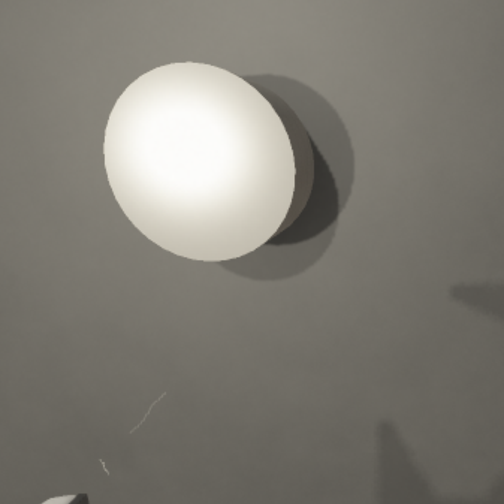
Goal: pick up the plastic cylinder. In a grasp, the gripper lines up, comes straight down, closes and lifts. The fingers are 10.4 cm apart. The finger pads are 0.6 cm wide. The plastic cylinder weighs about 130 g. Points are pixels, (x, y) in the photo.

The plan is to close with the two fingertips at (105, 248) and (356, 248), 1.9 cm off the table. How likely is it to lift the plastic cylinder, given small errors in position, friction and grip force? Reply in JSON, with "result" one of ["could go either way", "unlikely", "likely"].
{"result": "unlikely"}
